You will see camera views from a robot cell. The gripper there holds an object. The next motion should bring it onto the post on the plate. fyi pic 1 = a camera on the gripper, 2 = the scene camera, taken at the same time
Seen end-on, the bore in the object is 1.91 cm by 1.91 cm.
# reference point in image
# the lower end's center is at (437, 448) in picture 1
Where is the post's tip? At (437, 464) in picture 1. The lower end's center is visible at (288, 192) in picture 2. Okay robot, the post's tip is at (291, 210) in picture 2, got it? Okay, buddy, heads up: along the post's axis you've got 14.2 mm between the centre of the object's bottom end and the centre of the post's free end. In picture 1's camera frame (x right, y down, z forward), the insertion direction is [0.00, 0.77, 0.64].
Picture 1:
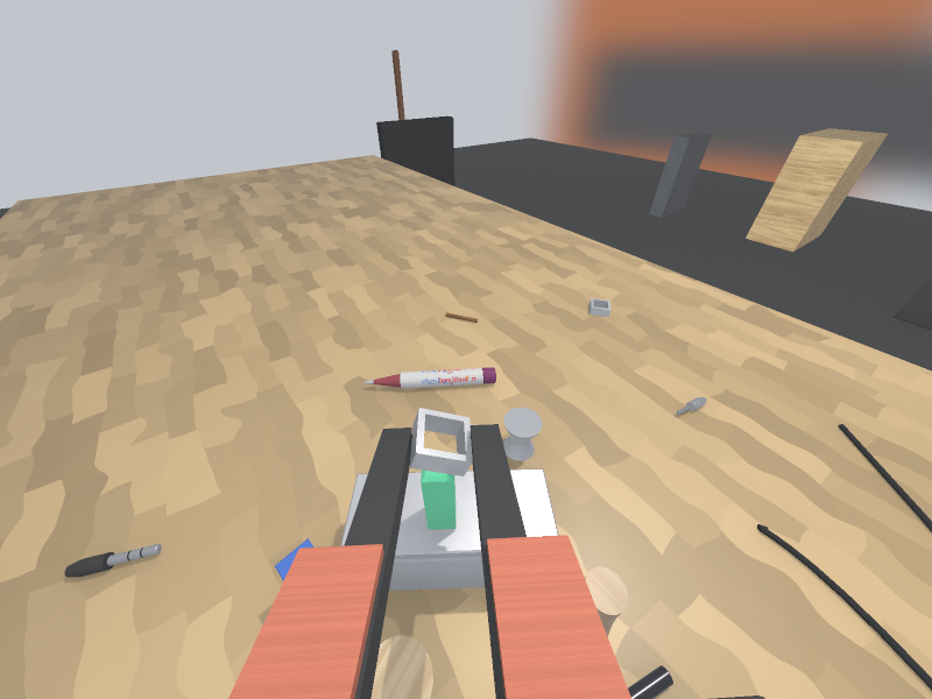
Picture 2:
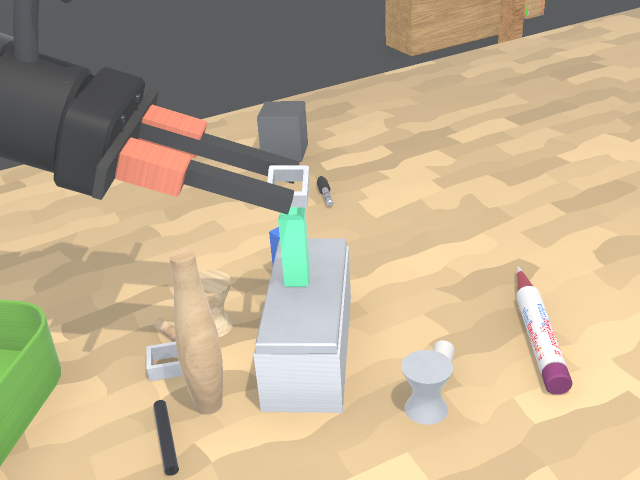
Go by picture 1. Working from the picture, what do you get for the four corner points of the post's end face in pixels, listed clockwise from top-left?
(426, 454), (450, 453), (449, 475), (424, 476)
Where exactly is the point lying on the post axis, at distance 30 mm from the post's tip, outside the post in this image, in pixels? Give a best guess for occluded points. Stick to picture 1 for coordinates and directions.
(434, 426)
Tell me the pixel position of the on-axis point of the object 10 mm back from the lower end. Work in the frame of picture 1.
(444, 435)
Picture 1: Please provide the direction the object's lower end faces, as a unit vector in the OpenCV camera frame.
[-0.33, 0.76, 0.57]
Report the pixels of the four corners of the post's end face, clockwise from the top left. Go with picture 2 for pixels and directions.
(283, 206), (301, 206), (300, 215), (281, 215)
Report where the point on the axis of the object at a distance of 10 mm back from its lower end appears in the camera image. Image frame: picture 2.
(287, 181)
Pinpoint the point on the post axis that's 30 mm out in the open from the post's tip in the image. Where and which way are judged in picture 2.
(288, 169)
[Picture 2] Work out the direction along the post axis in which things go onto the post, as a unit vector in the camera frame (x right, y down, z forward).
[0.06, 0.85, 0.52]
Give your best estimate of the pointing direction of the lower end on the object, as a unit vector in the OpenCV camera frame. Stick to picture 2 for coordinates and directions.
[0.04, 0.62, 0.78]
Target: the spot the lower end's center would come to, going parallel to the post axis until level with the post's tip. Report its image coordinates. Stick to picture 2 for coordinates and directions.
(290, 211)
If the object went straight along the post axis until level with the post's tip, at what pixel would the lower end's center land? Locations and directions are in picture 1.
(439, 465)
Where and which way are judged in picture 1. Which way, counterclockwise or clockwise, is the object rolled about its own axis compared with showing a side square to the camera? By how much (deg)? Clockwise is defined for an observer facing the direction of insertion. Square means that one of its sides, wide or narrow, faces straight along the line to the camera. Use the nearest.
21° counterclockwise
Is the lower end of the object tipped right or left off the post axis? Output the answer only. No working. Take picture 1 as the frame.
Left
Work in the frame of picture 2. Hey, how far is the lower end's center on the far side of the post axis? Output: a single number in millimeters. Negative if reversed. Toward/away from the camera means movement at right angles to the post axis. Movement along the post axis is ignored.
-0.7
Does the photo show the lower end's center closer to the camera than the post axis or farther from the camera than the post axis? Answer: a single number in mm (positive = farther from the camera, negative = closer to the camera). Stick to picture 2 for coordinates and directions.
-0.7
